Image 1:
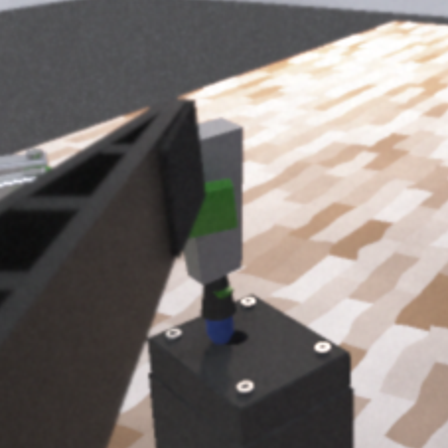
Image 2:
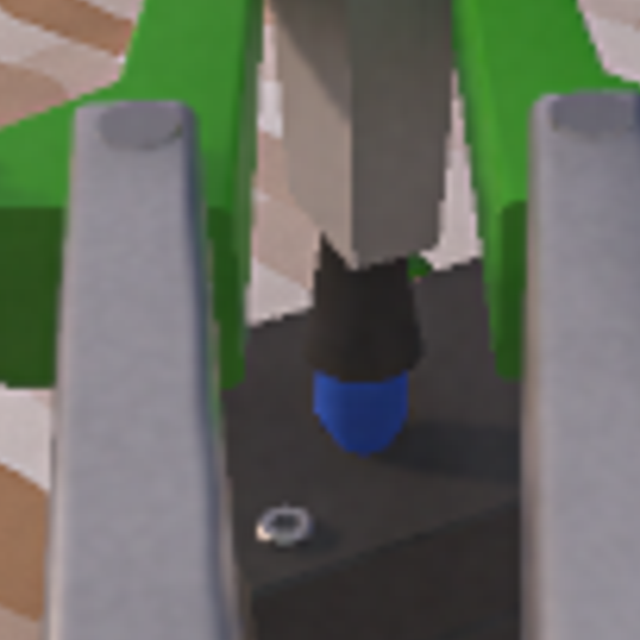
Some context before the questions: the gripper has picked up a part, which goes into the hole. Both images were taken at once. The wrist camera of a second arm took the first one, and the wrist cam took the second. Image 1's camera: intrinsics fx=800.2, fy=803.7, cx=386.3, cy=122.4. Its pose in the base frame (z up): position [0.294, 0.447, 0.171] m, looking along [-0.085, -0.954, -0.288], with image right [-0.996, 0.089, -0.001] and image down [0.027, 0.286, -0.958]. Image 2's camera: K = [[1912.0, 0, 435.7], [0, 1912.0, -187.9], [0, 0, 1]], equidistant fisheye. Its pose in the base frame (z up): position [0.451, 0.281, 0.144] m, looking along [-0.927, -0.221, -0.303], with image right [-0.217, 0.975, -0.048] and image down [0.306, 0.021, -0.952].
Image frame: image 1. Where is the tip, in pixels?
(221, 339)
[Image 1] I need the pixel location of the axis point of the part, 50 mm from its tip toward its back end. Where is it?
(206, 178)
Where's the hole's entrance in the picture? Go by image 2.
(364, 414)
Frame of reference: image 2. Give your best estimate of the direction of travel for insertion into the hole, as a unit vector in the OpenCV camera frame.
[0.05, 0.95, 0.30]
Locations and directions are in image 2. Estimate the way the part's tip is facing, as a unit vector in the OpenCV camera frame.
[-0.01, 0.95, 0.32]
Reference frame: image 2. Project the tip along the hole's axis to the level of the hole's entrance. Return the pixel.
(363, 439)
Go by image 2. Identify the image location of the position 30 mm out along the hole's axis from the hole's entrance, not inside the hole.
(340, 109)
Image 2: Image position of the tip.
(363, 436)
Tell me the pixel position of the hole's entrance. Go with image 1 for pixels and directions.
(234, 337)
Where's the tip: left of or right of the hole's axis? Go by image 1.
Left
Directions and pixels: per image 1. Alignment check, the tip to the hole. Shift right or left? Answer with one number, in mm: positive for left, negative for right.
-3.8
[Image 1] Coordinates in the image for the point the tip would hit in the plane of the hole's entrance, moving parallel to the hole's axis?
(221, 339)
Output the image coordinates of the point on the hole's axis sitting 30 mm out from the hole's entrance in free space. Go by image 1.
(228, 241)
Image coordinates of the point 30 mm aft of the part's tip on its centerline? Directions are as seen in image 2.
(361, 131)
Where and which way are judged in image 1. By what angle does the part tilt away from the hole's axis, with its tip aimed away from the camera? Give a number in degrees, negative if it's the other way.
4
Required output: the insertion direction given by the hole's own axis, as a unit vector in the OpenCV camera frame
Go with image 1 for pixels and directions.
[0.00, 0.96, 0.29]
